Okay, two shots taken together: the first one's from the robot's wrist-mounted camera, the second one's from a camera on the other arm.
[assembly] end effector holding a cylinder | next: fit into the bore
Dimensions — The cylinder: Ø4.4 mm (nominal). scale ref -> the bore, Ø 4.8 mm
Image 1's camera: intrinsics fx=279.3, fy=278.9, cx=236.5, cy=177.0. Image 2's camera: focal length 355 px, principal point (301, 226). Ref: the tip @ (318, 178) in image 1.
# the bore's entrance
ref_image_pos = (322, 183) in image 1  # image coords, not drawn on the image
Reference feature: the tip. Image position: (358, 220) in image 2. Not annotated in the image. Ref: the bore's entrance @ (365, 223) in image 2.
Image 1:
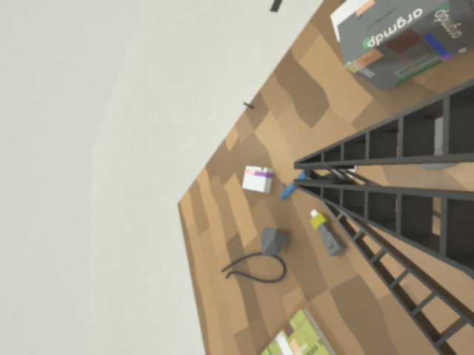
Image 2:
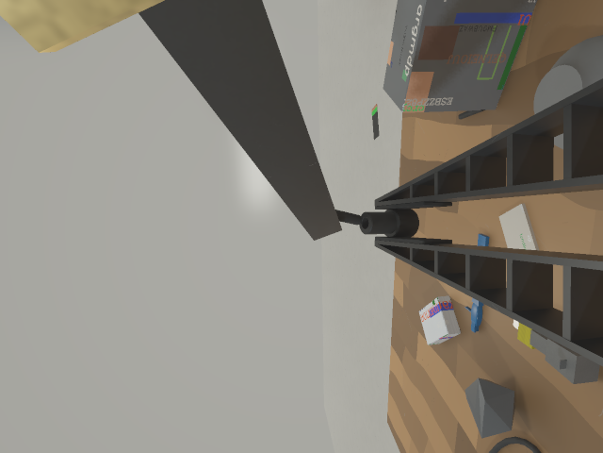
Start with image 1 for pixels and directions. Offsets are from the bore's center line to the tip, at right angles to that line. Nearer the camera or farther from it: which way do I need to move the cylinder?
Nearer the camera.
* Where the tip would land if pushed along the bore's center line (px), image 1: (319, 178)
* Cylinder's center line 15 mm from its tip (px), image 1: (313, 175)

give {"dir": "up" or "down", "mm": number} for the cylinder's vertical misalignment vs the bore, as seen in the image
{"dir": "up", "mm": 3.2}
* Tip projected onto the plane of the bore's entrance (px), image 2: (360, 220)
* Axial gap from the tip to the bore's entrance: 0.7 mm

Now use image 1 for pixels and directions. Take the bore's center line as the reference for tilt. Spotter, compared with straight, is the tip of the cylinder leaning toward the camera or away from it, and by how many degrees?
Away from the camera, 9°

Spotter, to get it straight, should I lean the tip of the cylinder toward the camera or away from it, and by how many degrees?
Toward the camera, 9°

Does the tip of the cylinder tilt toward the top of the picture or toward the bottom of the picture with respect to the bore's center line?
Down

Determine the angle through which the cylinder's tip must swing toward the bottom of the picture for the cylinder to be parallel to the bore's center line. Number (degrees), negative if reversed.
-6
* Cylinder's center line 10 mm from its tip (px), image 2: (339, 215)
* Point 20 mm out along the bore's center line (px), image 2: (322, 223)

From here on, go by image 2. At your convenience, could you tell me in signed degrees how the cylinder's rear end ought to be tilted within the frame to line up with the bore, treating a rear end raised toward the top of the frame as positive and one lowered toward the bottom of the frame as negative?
-10°

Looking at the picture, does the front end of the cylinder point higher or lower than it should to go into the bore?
lower
